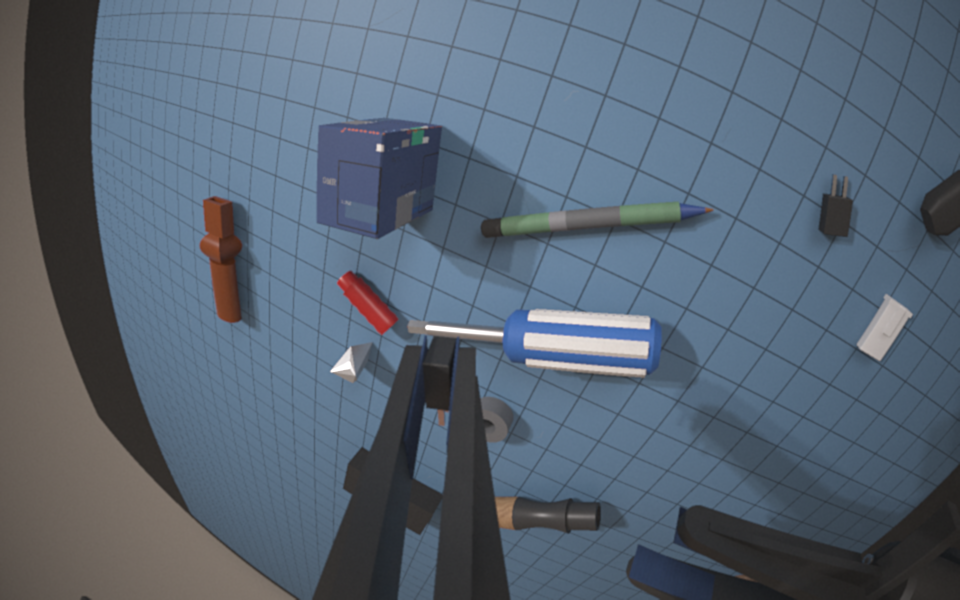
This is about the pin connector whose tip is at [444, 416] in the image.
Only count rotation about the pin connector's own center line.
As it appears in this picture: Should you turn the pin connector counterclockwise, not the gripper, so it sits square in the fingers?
yes
